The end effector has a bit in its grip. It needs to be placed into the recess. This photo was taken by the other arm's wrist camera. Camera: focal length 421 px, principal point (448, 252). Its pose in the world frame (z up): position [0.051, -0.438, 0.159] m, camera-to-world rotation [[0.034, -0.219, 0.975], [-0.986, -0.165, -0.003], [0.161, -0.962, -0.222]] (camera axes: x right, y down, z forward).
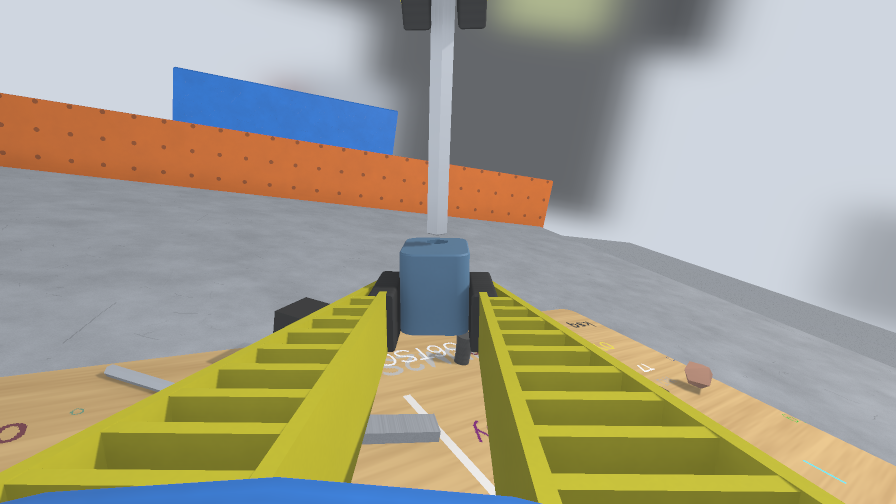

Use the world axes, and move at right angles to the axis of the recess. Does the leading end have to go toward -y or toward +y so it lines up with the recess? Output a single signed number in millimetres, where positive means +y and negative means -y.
0.0
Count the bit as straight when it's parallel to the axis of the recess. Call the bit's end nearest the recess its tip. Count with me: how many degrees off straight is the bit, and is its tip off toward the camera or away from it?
9.0 degrees, away from the camera.
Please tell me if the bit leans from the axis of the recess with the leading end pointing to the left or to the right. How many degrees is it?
left, 1.5°
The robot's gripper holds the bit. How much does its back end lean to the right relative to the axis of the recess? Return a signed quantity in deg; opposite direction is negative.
1.5
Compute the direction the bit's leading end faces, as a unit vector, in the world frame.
[0.15, -0.12, -0.98]
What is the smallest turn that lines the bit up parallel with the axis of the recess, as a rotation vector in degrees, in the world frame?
[-2, 9, -1]
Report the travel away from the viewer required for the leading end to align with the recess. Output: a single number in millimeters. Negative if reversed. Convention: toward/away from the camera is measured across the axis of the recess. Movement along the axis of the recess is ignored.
2.4
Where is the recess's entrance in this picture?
(437, 241)
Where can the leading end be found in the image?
(436, 232)
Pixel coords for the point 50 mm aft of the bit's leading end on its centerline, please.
(441, 61)
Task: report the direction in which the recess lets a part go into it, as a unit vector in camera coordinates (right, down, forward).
[-0.01, 0.98, 0.22]
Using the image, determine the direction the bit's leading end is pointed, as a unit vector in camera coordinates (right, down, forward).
[-0.04, 0.93, 0.36]
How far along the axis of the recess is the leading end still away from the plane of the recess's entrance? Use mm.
3.5 mm
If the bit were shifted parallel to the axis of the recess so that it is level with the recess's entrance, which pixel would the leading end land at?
(436, 243)
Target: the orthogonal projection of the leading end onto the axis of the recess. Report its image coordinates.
(437, 231)
